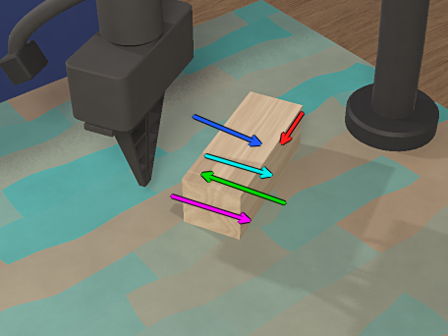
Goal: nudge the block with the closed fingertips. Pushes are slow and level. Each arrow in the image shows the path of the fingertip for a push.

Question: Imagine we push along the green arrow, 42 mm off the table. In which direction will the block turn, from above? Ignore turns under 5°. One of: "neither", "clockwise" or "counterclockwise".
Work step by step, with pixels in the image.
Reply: The push goes from [284, 202] to [203, 174].
In the image, it goes mostly left.
The center of mass is at [245, 161]. Projected to the push's height, it's at [245, 145].
The push's line passes below the center of mass.
Pushing left, below the center of mass, turns it clockwise.
Answer: clockwise
